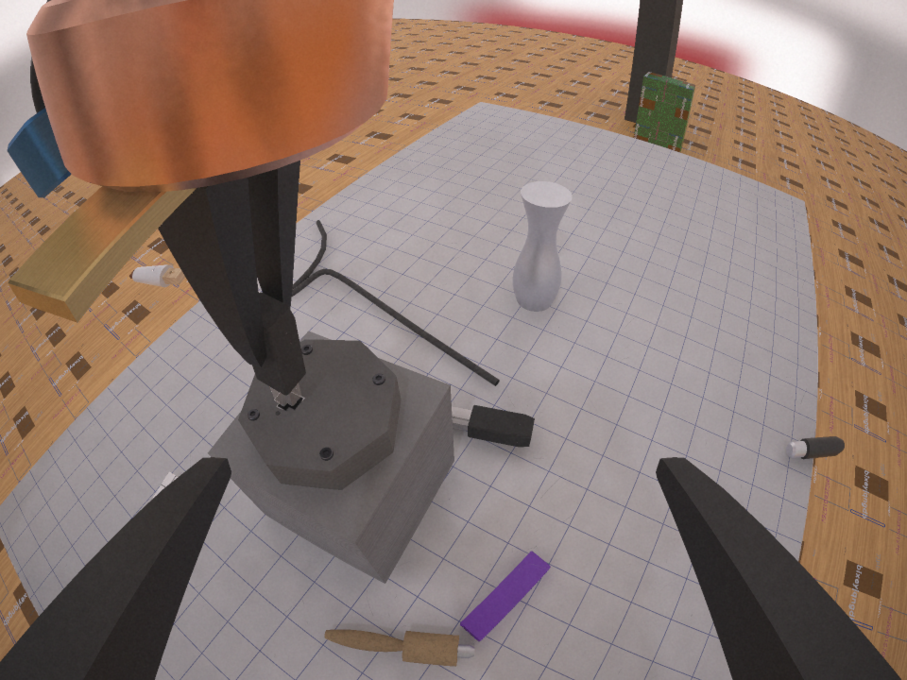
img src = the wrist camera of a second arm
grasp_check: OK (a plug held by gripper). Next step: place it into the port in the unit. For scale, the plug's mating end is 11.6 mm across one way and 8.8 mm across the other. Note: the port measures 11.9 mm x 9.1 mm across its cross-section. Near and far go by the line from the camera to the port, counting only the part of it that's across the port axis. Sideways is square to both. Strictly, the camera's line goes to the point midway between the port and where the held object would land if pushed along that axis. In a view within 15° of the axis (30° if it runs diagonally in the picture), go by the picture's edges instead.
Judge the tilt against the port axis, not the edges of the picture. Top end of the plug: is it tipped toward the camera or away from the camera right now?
toward
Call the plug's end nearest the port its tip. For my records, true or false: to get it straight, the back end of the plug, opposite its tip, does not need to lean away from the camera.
False
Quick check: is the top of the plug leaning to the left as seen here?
No.
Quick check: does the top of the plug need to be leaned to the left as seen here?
Yes.
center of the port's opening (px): [289, 399]
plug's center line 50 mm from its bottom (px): [265, 317]
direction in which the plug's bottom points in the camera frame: [-0.11, 0.63, 0.77]
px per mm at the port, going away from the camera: 1.7
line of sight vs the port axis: 40°
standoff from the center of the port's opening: 2.9 mm
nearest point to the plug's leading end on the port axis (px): [287, 395]
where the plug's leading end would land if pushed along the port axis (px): [288, 399]
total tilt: 9°
